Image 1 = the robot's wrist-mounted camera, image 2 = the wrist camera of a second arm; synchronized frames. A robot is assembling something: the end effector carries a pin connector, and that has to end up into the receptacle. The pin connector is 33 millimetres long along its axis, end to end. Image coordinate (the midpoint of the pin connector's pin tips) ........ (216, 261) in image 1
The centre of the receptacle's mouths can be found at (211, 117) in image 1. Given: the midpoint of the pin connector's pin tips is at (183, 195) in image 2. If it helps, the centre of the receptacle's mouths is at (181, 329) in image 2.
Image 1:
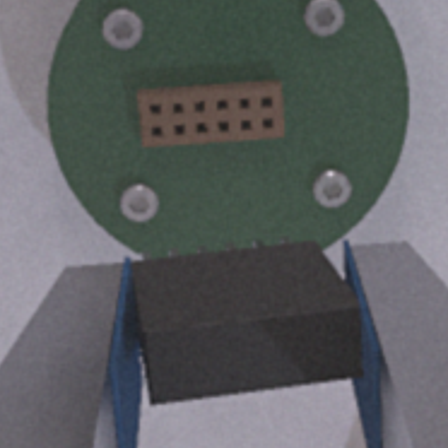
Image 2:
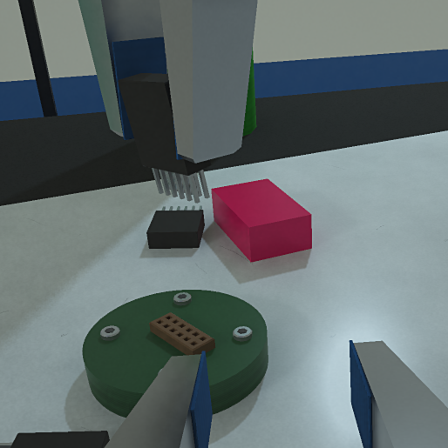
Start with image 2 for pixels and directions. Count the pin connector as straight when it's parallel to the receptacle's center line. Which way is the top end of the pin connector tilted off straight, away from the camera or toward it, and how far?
Away from the camera, 2.9 degrees
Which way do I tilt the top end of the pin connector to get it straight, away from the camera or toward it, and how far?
Toward the camera, 2.9 degrees
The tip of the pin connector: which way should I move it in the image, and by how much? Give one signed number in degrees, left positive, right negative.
7.8°
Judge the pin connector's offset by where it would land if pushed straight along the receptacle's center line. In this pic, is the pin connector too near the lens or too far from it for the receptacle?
Too far
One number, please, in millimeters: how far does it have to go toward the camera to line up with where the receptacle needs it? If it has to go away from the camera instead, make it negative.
+4 mm
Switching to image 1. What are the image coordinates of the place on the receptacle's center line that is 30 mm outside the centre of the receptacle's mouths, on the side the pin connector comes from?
(213, 177)
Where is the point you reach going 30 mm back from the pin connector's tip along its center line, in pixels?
(252, 345)
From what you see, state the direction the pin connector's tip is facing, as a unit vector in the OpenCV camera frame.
[-0.18, -0.20, 0.96]
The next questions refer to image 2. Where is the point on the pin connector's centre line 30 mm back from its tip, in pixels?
(155, 88)
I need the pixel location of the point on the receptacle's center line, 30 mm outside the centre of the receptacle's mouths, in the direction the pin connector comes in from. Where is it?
(169, 244)
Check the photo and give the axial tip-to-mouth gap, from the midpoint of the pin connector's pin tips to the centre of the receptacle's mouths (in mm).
43 mm
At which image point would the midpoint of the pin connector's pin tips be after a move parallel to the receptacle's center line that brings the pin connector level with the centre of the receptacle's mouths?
(198, 321)
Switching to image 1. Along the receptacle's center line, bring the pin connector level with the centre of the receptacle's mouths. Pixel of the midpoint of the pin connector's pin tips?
(214, 158)
